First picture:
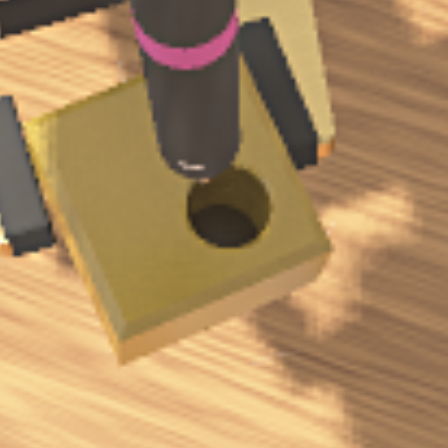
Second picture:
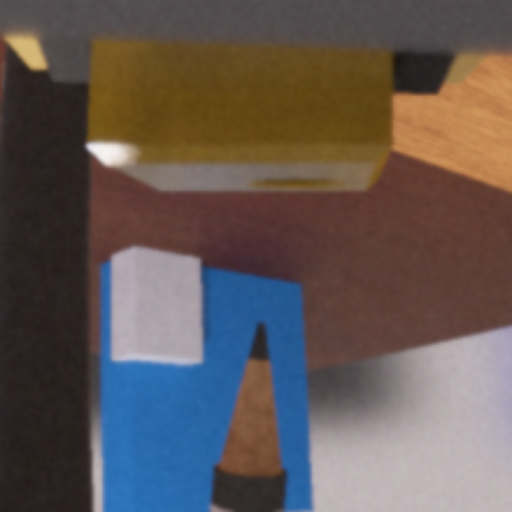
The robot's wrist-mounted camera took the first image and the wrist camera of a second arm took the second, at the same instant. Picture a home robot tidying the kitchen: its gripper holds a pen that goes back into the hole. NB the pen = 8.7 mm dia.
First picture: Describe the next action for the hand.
Swing the pen's back end 4° right, pivoting on its leading end. Move the pen 3.8 mm right and 1.1 mm up in the image. Then push it straight in.
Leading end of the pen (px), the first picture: (203, 181)
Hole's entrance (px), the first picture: (228, 205)
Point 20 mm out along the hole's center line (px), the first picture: (238, 162)
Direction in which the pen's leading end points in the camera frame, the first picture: [0.05, 0.38, 0.92]
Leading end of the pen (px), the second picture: (261, 322)
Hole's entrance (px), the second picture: (296, 184)
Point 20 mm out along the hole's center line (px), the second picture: (295, 355)
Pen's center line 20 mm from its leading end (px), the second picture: (248, 490)
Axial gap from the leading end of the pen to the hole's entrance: 16.1 mm
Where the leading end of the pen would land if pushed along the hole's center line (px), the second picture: (262, 183)
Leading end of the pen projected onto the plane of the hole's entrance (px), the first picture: (198, 214)
